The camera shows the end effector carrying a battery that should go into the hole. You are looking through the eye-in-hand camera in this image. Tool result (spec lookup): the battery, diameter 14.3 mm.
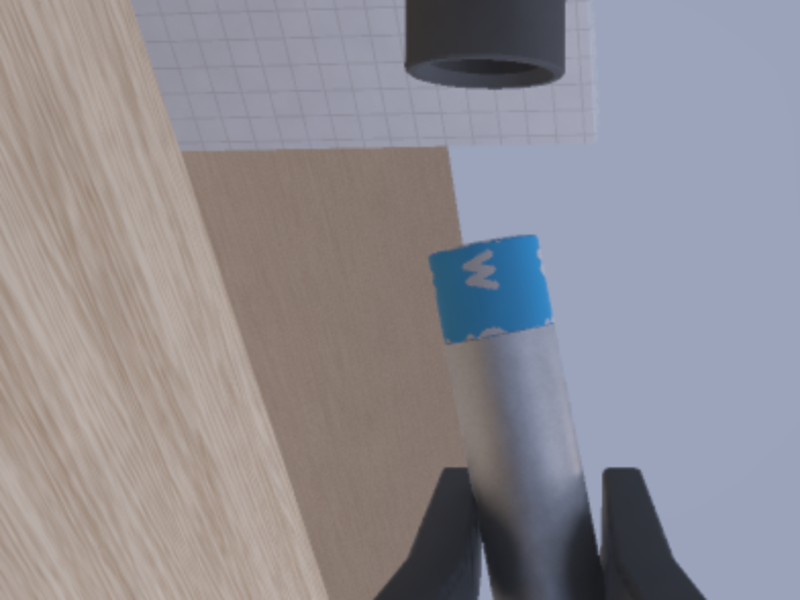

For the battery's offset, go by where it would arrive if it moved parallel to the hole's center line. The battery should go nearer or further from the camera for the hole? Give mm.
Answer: Further, 8 mm.
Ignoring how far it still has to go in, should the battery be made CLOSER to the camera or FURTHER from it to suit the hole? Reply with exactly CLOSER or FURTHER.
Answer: FURTHER
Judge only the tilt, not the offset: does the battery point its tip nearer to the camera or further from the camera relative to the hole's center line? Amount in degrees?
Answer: further, 1°
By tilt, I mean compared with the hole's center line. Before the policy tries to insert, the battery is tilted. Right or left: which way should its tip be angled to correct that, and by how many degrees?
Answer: Right, 11 degrees
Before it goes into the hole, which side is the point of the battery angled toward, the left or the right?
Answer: It's angled toward the left.
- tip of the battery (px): x=482, y=244
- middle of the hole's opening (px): x=485, y=74
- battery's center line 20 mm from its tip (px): x=511, y=397
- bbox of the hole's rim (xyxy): [427, 62, 541, 85]
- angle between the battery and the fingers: 73°
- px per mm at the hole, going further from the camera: 1.5
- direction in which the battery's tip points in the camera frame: [-0.19, -0.98, 0.04]
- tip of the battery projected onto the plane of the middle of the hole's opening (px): x=484, y=61
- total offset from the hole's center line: 0.8 cm
